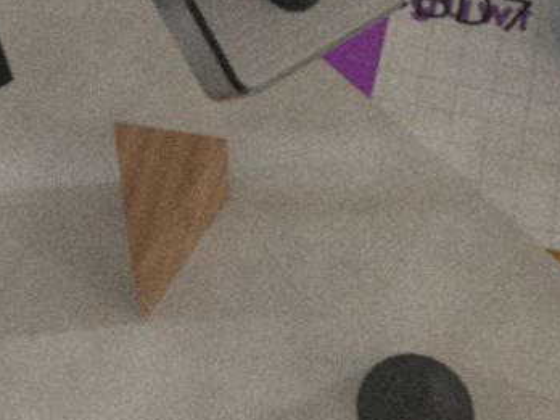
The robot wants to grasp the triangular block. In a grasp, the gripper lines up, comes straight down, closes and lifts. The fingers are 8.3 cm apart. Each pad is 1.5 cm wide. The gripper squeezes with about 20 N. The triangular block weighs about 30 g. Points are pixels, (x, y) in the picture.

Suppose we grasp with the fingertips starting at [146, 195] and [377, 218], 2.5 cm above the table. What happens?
A finger hits the triangular block on the way in.
